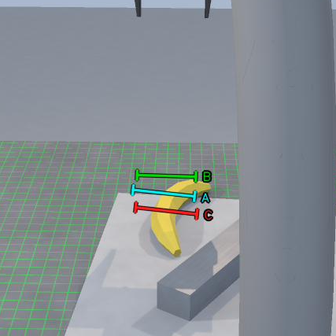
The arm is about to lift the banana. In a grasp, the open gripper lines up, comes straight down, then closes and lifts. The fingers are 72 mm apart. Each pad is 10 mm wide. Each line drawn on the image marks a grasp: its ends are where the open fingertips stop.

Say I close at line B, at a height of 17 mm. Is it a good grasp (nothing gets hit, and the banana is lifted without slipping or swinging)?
No
